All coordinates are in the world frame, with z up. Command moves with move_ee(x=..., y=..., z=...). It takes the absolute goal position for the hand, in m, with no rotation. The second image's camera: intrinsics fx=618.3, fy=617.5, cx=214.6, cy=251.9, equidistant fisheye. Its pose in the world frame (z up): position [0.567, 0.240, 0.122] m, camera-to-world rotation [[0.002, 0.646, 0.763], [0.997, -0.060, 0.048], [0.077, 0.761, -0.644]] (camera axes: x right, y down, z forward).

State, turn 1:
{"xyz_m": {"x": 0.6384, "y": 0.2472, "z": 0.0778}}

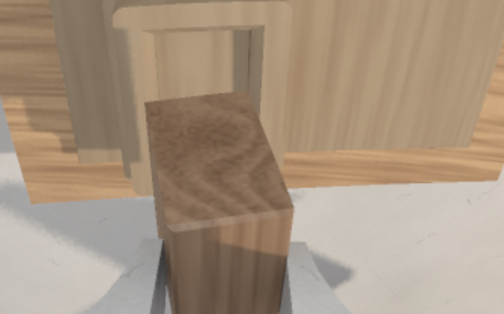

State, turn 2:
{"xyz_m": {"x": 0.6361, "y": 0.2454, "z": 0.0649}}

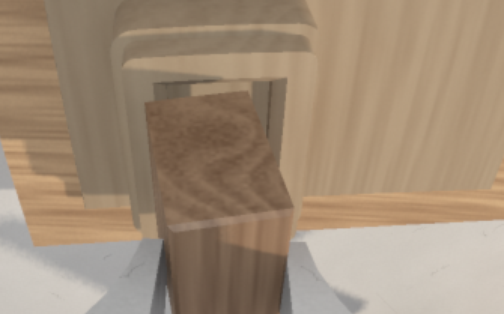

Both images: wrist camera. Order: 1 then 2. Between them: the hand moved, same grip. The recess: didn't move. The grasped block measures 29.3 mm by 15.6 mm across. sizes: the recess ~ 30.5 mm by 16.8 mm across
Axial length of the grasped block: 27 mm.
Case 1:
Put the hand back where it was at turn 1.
move_ee(x=0.6384, y=0.2472, z=0.0778)
